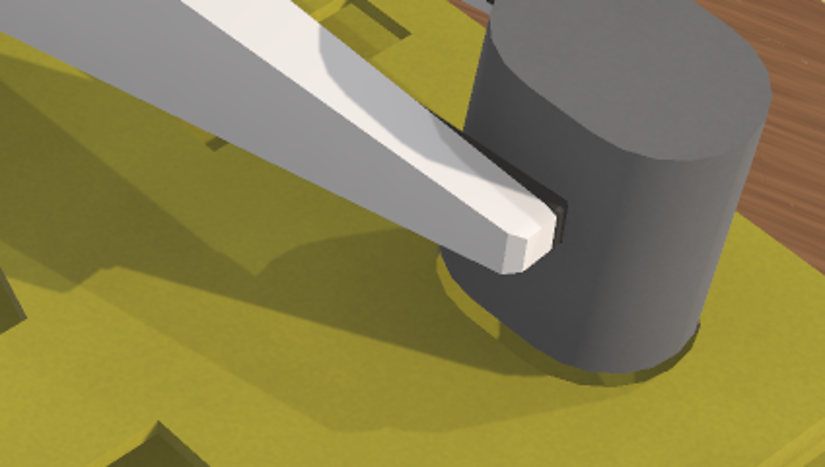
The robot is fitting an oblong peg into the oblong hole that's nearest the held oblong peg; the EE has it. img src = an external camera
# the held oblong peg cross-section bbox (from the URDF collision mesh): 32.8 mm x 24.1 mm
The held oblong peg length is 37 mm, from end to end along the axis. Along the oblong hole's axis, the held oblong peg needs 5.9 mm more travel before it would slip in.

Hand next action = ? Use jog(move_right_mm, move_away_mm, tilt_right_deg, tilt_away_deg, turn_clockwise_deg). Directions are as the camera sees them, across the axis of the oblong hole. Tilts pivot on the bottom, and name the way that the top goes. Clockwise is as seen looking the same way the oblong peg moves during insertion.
jog(0.1, 2.9, -4, 3, 5)
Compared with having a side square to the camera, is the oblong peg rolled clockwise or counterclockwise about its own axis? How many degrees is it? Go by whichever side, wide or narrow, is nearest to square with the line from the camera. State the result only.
clockwise, 28°
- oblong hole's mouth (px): [567, 287]
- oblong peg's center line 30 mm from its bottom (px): [617, 97]
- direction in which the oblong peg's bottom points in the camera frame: [-0.06, 0.67, 0.74]
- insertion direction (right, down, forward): [0.01, 0.72, 0.69]
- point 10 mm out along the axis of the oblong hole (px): [576, 228]
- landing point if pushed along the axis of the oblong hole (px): [563, 304]
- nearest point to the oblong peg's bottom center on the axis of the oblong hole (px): [572, 253]
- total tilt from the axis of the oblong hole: 5°
